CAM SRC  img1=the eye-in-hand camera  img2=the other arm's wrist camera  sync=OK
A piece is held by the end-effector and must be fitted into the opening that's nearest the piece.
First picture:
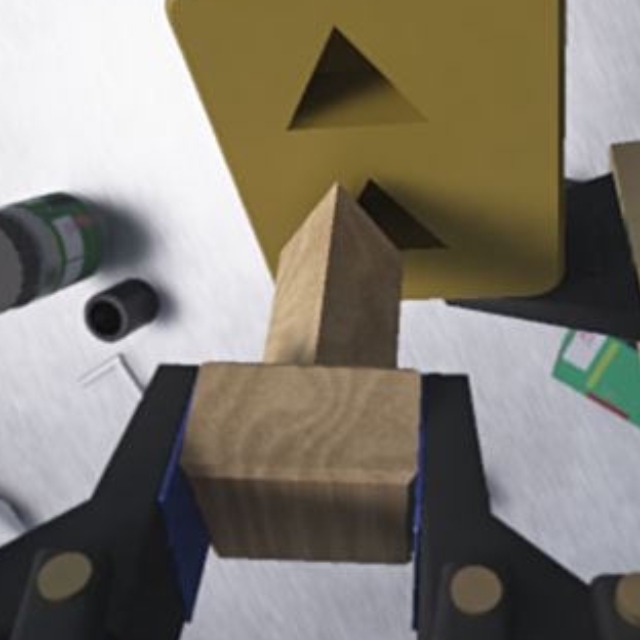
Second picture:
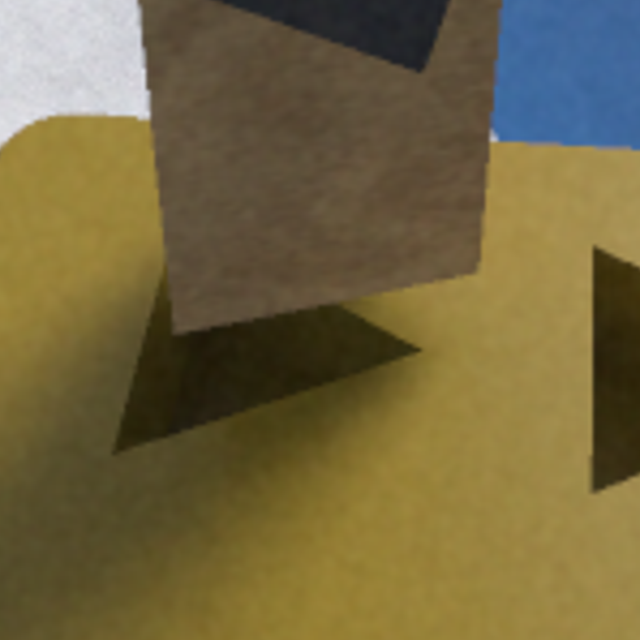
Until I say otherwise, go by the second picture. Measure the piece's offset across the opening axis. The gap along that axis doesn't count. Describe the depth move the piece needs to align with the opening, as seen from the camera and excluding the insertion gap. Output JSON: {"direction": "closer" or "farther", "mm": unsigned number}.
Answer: {"direction": "closer", "mm": 4}
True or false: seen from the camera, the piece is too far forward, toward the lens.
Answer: False
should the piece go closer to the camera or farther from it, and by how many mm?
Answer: closer to the camera, 4 mm
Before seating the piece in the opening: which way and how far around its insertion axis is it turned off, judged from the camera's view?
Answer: clockwise 7.7°
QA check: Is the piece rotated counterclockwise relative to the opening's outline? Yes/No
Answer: No
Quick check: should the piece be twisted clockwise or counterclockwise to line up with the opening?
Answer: counterclockwise
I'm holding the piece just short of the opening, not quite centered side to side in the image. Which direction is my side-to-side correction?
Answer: Leftward.
